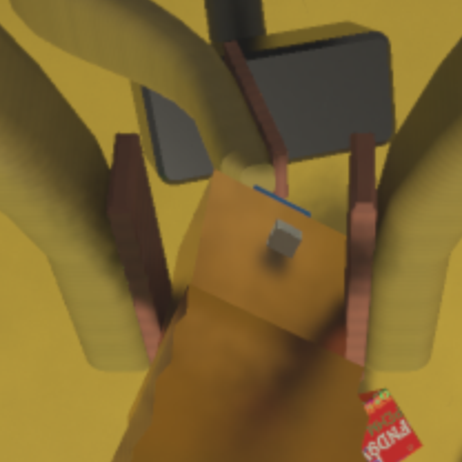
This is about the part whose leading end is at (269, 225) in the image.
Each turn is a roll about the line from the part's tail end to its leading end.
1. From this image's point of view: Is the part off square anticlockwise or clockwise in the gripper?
clockwise
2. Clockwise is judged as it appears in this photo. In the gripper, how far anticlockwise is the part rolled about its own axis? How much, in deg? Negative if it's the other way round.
-27
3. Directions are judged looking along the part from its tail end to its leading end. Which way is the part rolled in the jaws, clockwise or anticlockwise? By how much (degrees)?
clockwise, 27°
